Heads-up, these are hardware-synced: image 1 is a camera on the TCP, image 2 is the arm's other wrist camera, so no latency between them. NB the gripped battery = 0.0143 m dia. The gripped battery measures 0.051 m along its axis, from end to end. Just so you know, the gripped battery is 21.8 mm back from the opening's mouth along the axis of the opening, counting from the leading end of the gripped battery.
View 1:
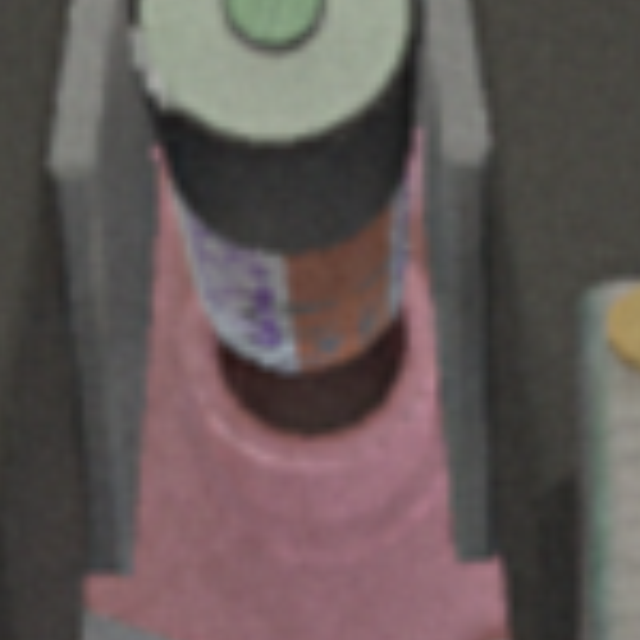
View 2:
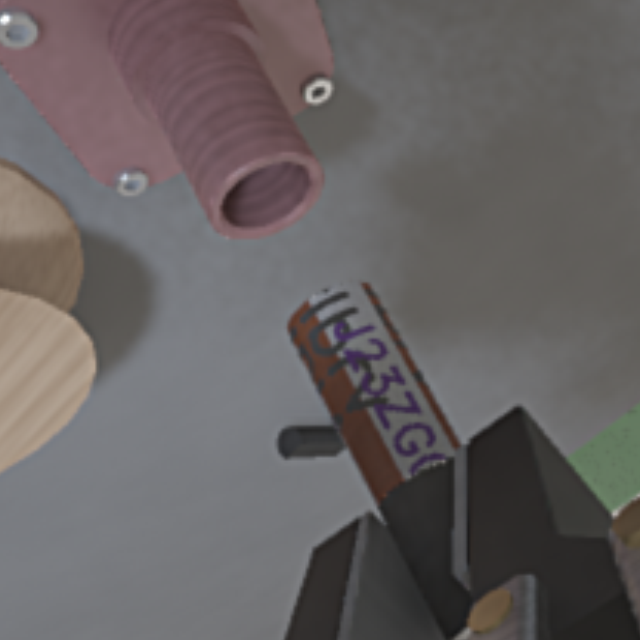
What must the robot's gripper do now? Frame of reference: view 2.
It's lined up and straight, so slide it straight in.
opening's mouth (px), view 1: (310, 333)
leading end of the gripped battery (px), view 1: (300, 259)
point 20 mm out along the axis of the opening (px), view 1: (302, 268)
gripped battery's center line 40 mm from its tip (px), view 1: (281, 71)
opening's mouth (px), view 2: (268, 199)
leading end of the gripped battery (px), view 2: (330, 310)
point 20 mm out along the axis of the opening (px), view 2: (324, 301)
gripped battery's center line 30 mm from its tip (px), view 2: (425, 485)
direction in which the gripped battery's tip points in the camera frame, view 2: [-0.48, -0.81, 0.34]
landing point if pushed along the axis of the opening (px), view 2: (269, 200)
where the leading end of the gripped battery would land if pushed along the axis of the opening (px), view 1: (309, 330)
